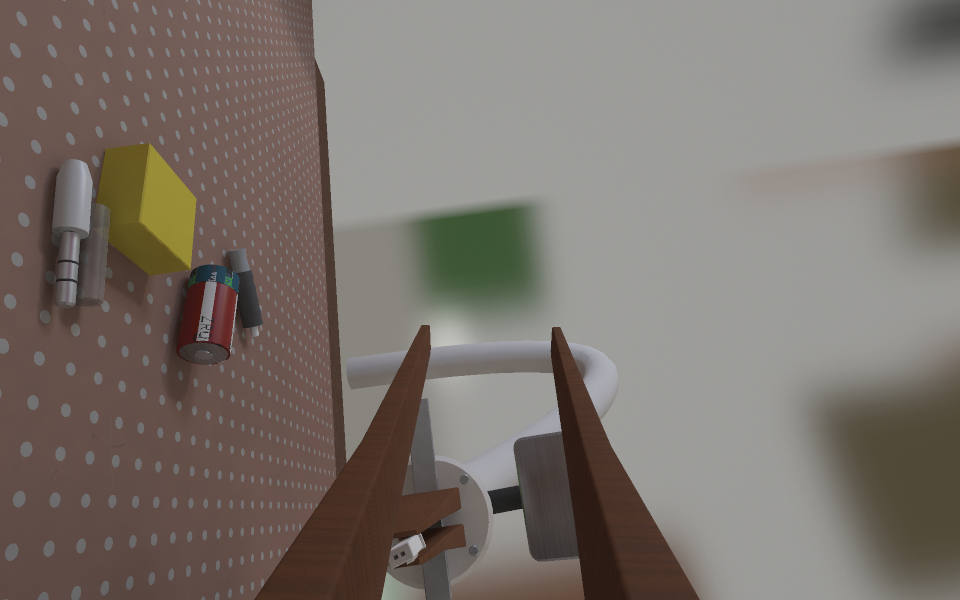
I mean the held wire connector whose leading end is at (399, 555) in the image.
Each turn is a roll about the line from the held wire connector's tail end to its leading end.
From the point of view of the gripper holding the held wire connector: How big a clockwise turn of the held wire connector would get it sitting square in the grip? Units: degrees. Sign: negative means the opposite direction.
-17
